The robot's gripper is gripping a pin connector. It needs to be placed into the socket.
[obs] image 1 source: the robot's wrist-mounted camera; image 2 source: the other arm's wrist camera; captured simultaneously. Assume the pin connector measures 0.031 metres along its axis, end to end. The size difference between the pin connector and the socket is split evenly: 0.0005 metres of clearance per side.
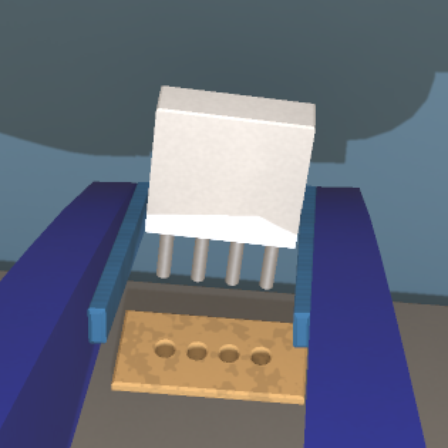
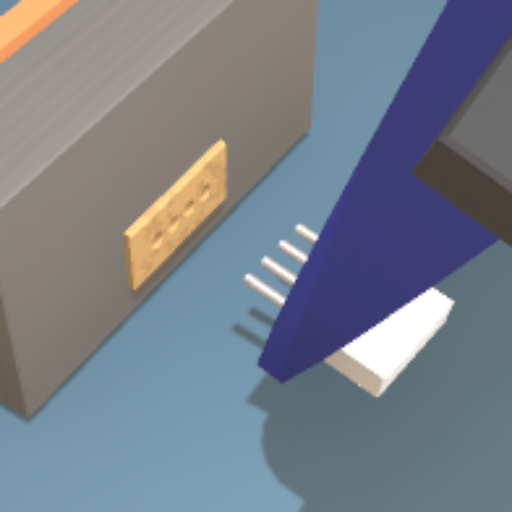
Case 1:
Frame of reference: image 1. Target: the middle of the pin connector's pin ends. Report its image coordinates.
(214, 279)

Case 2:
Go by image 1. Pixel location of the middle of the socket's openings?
(213, 352)

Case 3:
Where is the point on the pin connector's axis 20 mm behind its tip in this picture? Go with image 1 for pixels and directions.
(229, 170)

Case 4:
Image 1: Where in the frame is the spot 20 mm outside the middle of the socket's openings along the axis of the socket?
(216, 268)

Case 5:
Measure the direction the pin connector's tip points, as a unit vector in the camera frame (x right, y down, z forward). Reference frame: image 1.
[-0.15, 0.85, 0.50]

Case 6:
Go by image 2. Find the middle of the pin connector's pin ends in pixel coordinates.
(272, 252)

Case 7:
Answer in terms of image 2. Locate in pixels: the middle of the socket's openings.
(181, 216)

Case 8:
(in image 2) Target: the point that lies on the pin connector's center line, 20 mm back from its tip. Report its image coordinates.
(363, 313)

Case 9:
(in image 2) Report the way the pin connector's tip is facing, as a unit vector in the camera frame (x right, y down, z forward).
[-0.76, -0.55, 0.35]

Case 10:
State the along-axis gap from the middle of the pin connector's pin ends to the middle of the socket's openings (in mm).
20.4 mm

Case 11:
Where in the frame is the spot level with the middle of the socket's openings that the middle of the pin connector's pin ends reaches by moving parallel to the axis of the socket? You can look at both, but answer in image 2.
(181, 207)

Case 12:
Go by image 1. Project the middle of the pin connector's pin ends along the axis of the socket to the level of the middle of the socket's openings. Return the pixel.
(211, 364)

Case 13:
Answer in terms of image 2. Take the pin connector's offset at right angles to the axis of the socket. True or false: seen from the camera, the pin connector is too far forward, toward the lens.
True

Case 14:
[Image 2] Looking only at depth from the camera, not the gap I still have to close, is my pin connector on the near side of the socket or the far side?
It's on the near side.

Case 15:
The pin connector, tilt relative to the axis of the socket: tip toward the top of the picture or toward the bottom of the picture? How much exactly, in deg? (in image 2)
Up, 7.6°

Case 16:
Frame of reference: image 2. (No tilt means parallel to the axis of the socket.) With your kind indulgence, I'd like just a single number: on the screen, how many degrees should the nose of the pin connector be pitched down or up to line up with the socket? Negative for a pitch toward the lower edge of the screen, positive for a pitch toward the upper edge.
-7.6°

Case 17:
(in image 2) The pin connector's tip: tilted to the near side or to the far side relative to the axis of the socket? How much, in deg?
Near side, 4.5°

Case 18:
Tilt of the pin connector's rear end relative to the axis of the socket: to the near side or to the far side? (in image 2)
Far side
